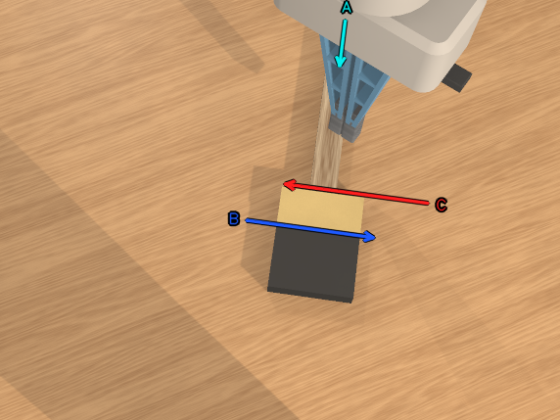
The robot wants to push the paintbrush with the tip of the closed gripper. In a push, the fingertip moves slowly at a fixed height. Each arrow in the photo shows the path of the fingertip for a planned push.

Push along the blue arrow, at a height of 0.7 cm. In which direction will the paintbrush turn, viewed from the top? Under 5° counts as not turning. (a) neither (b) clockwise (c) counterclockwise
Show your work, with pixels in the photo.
The push goes from (247, 220) to (373, 237).
In the photo, it goes mostly right.
The center of mass is at (322, 192).
The push's line passes below the center of mass.
Pushing right, below the center of mass, turns it counterclockwise.
Answer: c
